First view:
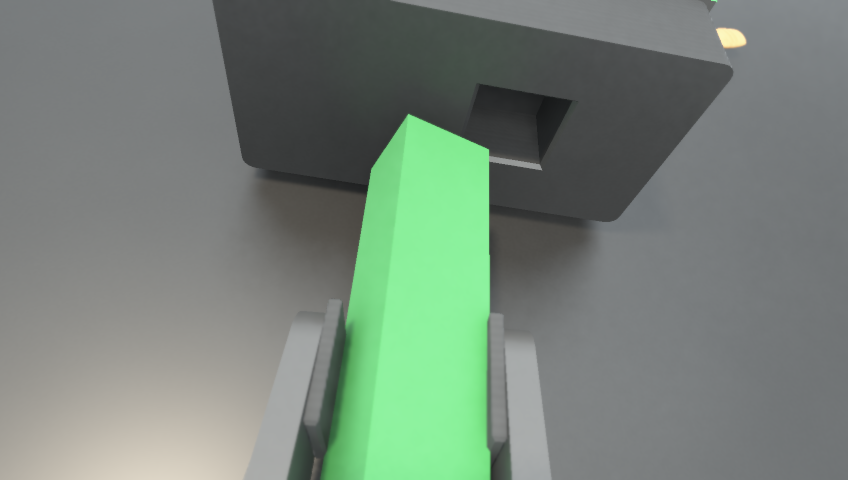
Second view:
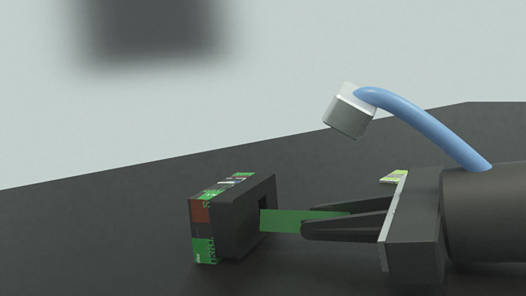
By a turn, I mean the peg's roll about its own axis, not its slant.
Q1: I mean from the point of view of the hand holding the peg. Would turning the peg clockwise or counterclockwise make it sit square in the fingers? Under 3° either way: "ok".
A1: counterclockwise
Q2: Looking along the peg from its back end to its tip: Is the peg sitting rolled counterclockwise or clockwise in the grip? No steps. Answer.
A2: clockwise
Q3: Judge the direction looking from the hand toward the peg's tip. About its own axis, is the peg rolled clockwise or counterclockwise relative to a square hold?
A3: clockwise
